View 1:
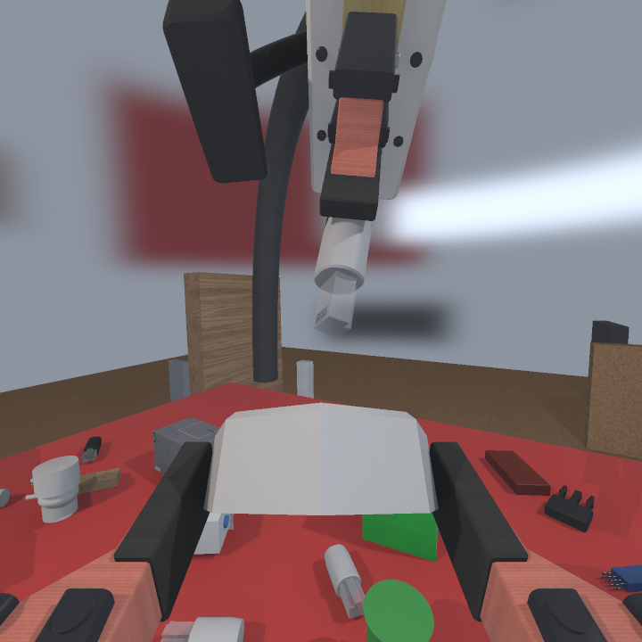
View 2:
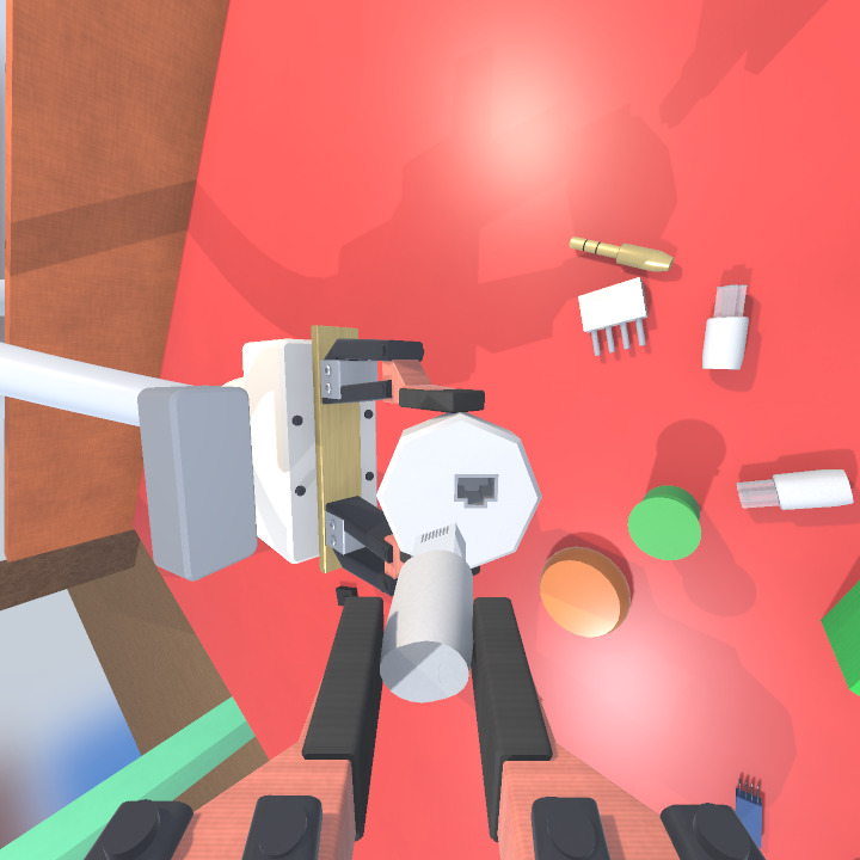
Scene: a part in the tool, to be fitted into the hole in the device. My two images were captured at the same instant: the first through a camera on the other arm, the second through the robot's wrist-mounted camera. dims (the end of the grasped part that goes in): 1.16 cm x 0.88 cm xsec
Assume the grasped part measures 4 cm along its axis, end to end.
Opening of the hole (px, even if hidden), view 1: (308, 431)
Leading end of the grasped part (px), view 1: (330, 326)
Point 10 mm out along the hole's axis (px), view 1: (309, 396)
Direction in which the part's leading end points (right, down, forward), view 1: [-0.18, 0.90, -0.40]
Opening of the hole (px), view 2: (476, 488)
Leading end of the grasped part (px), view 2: (440, 539)
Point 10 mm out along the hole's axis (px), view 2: (479, 497)
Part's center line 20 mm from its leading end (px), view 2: (434, 592)
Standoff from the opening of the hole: 26.9 mm
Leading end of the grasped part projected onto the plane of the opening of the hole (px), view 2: (438, 505)
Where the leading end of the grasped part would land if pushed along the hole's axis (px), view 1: (331, 422)
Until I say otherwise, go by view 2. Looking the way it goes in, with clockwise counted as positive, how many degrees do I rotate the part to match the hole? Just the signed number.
+25
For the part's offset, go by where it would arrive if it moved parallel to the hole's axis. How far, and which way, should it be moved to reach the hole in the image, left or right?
13.1 mm right
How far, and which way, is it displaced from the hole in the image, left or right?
13.1 mm left
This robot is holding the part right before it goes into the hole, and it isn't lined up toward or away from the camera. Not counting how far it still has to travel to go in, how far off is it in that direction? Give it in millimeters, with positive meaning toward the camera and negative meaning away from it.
-3.2 mm
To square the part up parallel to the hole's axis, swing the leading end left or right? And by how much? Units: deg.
8° left
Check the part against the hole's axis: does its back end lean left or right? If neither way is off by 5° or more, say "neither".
Left
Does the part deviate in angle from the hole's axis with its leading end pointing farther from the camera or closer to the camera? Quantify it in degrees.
9° closer
